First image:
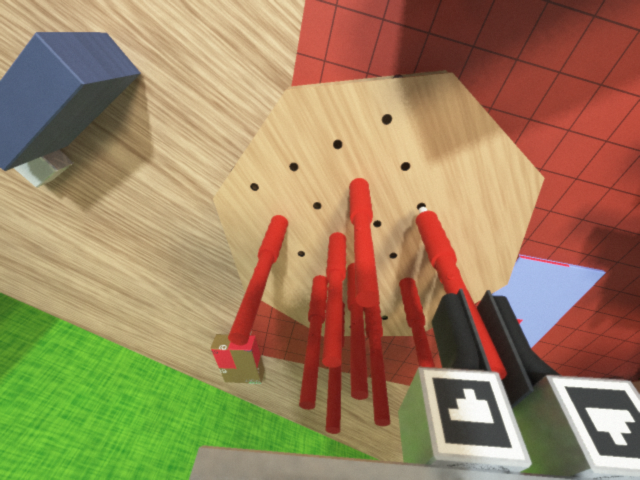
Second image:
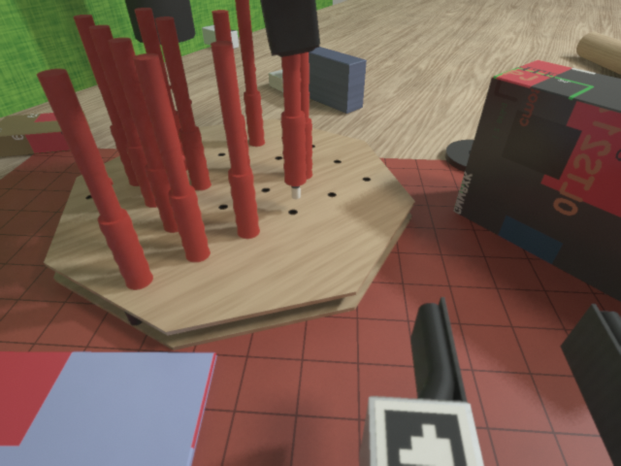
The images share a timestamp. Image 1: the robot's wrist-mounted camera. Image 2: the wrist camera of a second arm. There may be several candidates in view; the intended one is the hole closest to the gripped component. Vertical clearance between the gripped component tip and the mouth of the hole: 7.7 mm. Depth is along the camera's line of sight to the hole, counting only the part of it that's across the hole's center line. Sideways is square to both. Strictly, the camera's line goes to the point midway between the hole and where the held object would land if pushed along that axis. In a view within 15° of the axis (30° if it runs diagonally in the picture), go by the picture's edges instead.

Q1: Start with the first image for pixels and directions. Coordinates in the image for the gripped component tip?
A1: [422, 210]

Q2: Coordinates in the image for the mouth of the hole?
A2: [421, 206]

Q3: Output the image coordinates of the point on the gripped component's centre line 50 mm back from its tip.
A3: [451, 279]

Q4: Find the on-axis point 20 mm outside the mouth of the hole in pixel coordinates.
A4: [430, 227]

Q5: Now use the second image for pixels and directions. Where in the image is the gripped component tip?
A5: [295, 197]

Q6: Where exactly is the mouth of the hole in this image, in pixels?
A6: [293, 212]

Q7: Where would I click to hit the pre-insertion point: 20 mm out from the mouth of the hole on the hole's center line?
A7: [291, 175]

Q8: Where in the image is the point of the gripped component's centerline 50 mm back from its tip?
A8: [291, 88]

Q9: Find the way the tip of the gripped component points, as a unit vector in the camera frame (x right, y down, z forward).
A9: [0.00, 0.77, 0.64]

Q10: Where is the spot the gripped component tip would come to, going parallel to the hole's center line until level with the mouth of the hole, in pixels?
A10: [296, 210]

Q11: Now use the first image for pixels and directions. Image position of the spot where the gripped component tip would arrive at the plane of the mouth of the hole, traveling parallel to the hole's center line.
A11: [419, 203]

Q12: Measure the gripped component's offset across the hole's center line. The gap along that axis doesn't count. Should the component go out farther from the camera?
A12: Yes

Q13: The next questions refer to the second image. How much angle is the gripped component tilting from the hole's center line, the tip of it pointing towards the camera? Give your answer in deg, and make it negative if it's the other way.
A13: 0
